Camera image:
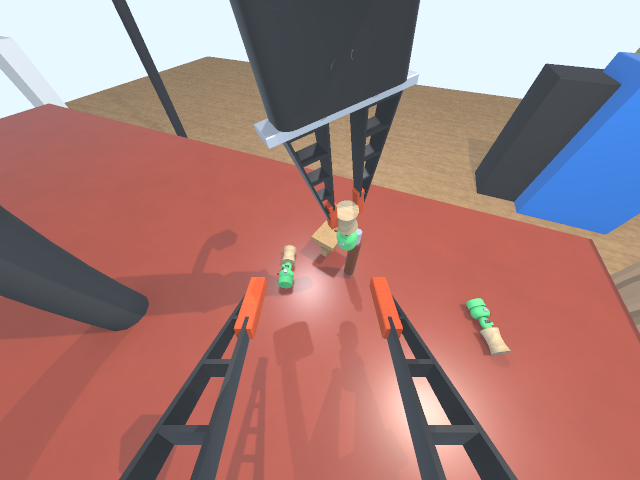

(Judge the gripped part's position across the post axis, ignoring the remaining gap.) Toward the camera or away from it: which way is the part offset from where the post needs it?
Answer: Toward
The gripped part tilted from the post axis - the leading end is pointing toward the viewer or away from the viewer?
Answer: Away
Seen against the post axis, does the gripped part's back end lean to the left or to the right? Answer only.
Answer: Left
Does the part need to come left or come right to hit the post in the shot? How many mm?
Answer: Right, 10.6 mm
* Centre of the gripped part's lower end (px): x=346, y=242
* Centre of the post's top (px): x=358, y=231
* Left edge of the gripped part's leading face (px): x=337, y=240
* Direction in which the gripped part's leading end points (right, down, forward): [0.12, 0.46, 0.88]
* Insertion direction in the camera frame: [-0.01, 0.64, 0.77]
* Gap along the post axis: 7.2 mm
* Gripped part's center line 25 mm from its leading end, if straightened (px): x=349, y=228
